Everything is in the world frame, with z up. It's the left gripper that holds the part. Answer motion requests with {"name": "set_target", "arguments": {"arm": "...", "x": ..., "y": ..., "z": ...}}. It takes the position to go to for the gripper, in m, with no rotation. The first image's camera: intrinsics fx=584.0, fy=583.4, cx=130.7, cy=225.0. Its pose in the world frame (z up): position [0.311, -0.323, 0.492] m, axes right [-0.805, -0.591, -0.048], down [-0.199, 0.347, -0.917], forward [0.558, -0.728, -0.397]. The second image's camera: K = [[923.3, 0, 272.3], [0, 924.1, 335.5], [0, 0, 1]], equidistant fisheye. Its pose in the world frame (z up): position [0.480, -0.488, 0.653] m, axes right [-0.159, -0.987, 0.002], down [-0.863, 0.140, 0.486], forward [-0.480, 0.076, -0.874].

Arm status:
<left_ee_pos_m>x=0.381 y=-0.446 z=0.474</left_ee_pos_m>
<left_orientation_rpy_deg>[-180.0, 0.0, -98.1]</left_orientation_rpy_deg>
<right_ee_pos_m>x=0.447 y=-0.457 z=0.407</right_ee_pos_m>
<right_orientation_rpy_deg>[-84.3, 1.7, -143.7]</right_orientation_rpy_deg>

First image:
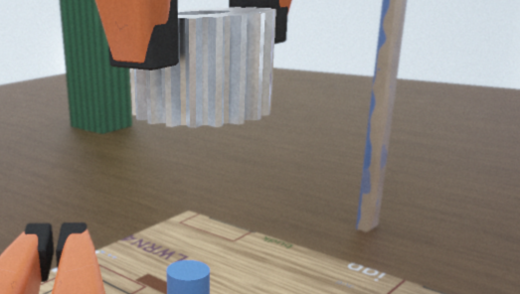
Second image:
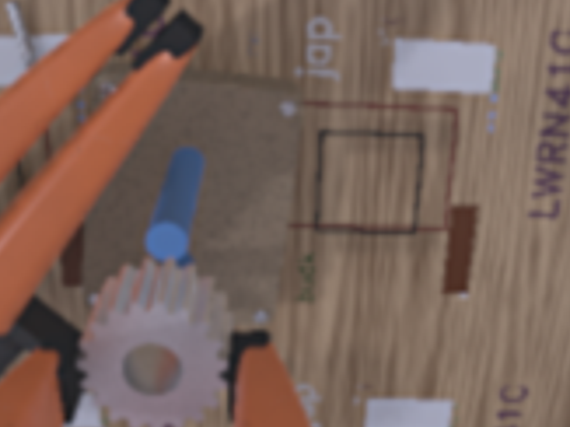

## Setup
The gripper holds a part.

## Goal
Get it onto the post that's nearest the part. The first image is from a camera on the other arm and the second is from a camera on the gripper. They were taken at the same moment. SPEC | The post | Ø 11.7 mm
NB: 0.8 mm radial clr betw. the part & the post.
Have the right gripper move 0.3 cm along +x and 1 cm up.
{"name": "set_target", "arguments": {"arm": "right", "x": 0.450, "y": -0.457, "z": 0.417}}

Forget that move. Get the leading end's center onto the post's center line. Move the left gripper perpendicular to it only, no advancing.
{"name": "set_target", "arguments": {"arm": "left", "x": 0.383, "y": -0.443, "z": 0.474}}
